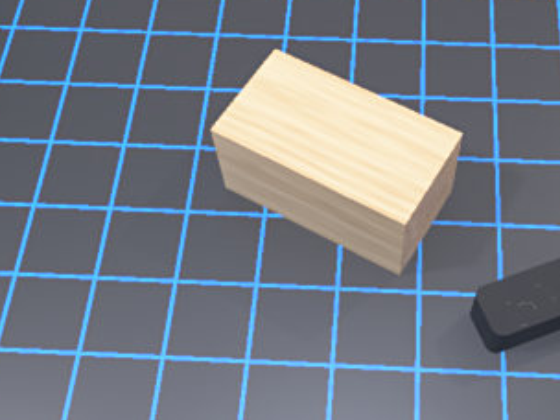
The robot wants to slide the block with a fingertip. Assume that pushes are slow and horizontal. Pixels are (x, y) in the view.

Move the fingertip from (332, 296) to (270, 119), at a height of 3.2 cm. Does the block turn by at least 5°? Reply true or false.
true
